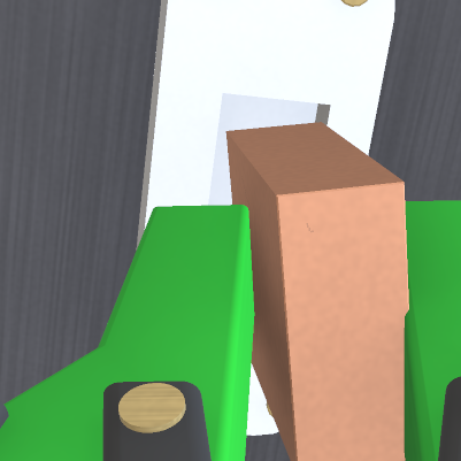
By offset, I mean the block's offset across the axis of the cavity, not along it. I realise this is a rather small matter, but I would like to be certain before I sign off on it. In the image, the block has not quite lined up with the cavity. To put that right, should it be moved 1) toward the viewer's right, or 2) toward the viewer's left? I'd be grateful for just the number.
2
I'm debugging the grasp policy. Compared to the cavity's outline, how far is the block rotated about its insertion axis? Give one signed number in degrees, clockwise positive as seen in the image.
-11°
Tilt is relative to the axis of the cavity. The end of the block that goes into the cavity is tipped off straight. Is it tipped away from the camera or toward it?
away
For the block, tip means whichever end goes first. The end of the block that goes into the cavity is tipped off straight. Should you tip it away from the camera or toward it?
toward
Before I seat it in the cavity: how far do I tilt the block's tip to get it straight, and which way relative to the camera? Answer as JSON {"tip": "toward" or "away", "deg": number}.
{"tip": "toward", "deg": 9}
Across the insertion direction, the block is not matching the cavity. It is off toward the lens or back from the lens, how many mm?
Toward the lens, 3.1 mm.
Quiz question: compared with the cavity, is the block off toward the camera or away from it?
Toward it
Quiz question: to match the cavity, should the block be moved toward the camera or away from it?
Away from it
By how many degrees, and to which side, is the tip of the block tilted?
4° to the left
